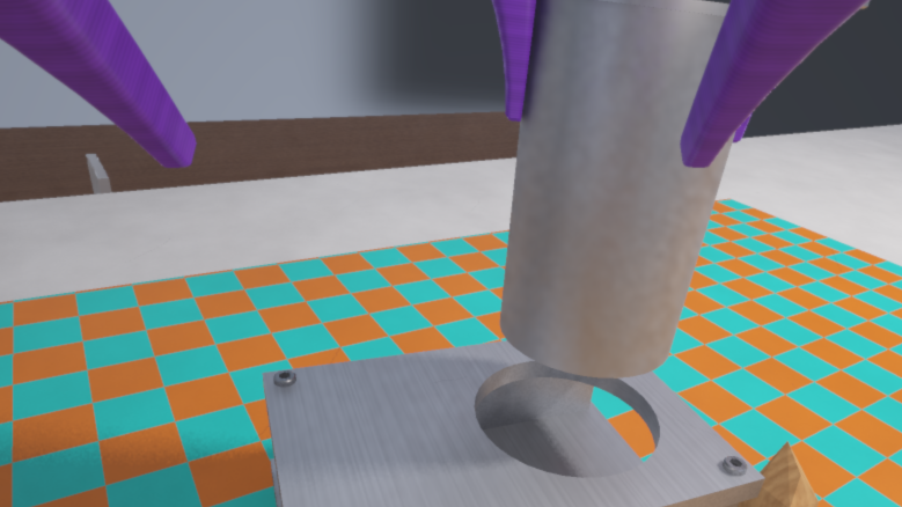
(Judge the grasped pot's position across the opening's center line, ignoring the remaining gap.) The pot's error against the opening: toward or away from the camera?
Away
